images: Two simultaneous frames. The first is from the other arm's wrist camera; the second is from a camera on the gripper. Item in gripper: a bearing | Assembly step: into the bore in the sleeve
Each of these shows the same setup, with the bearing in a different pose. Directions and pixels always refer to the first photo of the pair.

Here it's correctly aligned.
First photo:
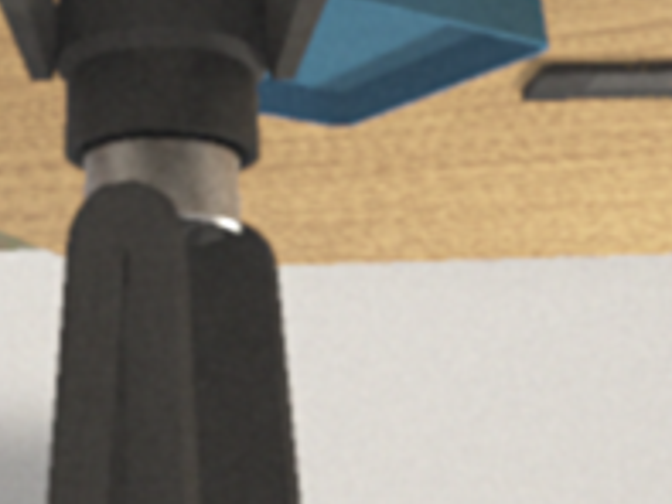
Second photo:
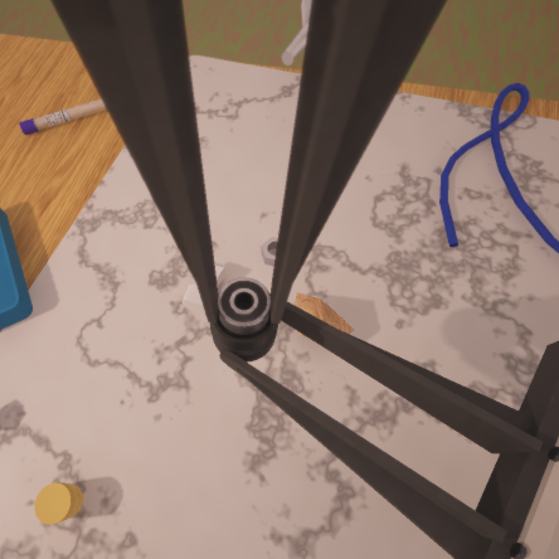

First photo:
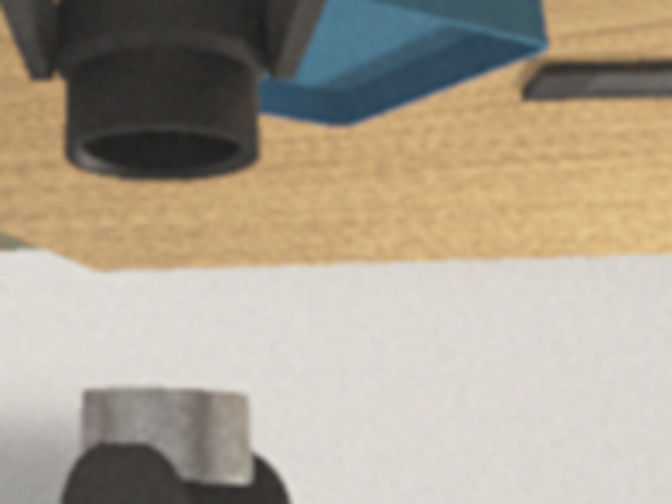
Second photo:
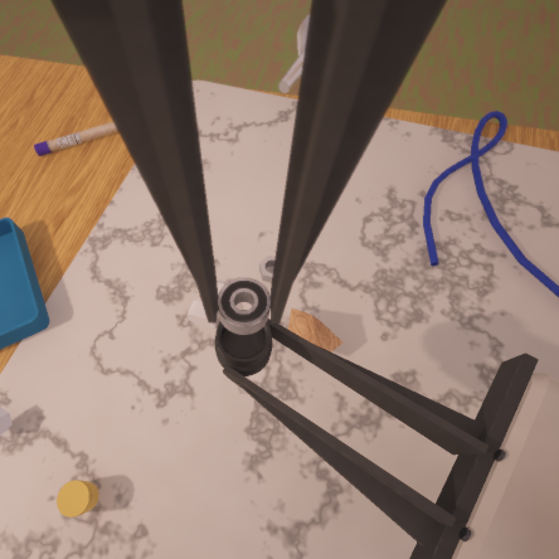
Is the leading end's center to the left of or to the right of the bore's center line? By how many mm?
Right, 0.3 mm
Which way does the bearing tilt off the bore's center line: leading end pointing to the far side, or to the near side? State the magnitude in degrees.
0°
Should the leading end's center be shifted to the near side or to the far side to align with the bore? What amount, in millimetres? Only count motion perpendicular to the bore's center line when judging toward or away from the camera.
Far side, 0.2 mm
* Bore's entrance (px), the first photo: (161, 157)
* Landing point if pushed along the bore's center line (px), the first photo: (163, 156)
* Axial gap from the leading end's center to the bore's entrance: 28.7 mm

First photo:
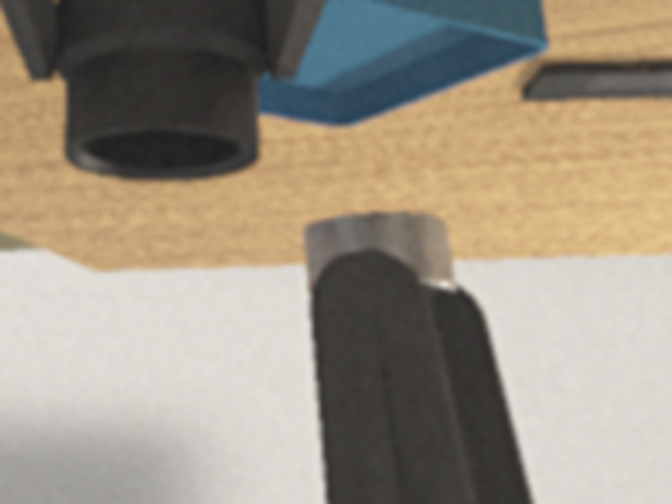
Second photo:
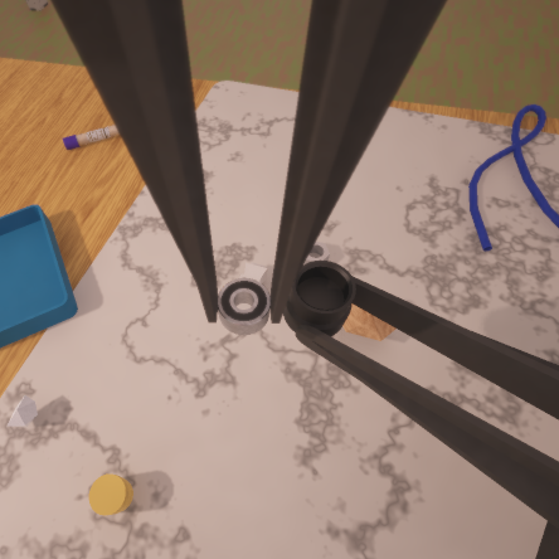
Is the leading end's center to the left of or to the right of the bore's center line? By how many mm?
Right, 27.3 mm
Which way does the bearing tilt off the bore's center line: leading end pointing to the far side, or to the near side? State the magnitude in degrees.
0°
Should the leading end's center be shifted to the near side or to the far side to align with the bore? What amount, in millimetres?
Near side, 21.8 mm
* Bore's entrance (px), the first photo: (161, 157)
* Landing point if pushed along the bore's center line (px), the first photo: (371, 195)
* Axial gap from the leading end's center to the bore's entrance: 4.6 mm

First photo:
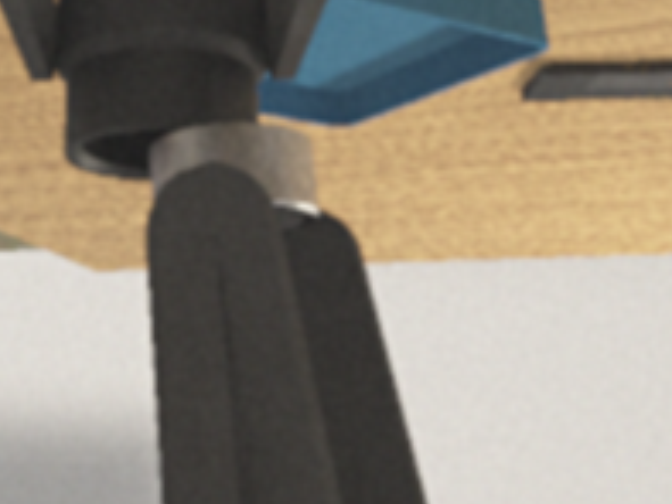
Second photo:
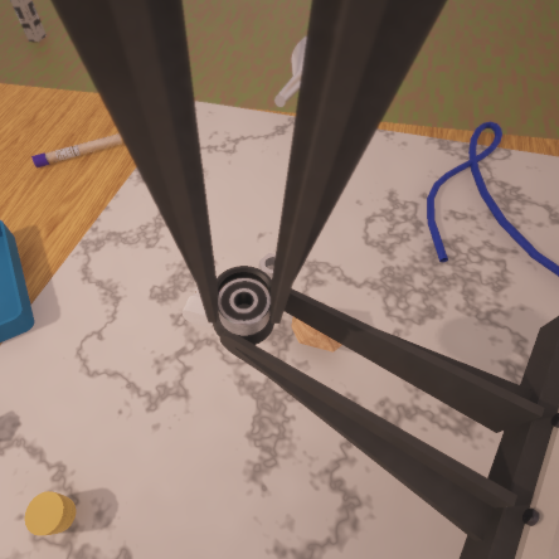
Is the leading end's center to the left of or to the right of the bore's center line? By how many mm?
Right, 8.5 mm
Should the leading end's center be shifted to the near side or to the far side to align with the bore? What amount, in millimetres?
Far side, 5.6 mm
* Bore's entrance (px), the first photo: (161, 157)
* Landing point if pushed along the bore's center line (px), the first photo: (229, 143)
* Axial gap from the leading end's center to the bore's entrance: 0.6 mm

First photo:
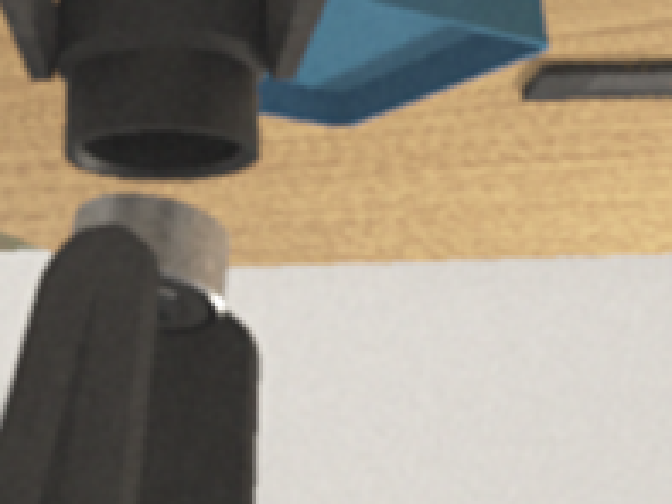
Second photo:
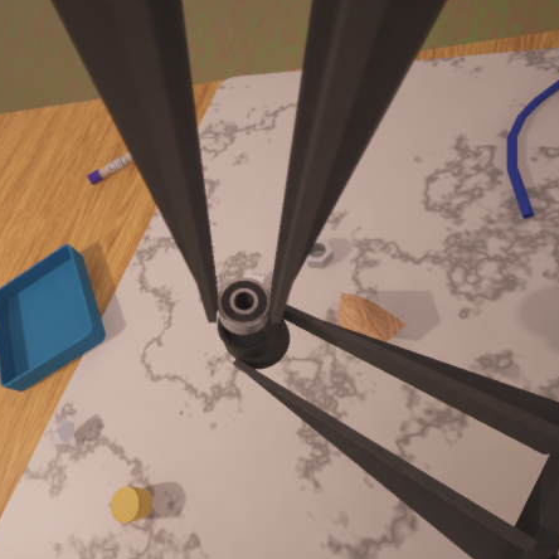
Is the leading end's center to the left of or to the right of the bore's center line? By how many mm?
Left, 1.3 mm
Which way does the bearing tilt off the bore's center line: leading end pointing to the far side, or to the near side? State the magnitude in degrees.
Far side, 14°
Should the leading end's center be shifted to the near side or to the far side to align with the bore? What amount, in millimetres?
Far side, 1.4 mm
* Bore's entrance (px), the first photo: (161, 157)
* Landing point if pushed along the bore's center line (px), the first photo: (151, 153)
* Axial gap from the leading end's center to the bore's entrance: 9.9 mm

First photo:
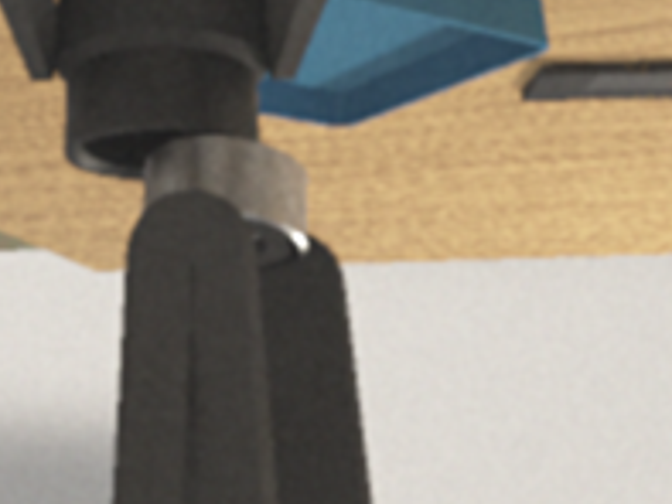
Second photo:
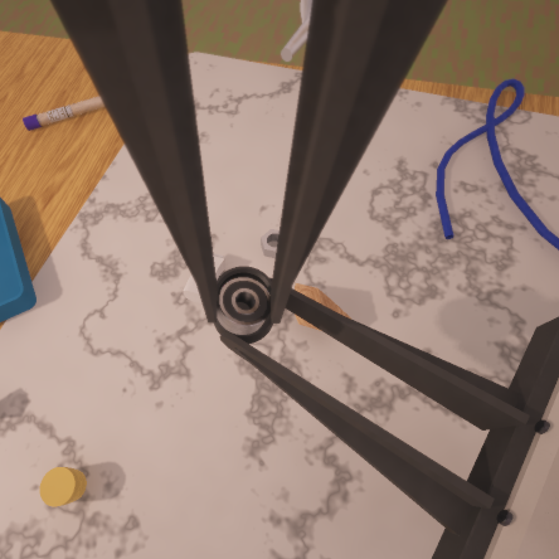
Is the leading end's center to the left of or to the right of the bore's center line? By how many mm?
Right, 8.0 mm
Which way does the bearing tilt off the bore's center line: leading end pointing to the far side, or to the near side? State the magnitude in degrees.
Far side, 9°
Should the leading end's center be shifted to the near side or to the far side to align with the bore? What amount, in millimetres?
Far side, 3.9 mm
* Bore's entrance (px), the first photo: (161, 157)
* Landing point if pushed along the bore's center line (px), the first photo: (225, 147)
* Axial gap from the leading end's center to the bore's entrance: 3.1 mm
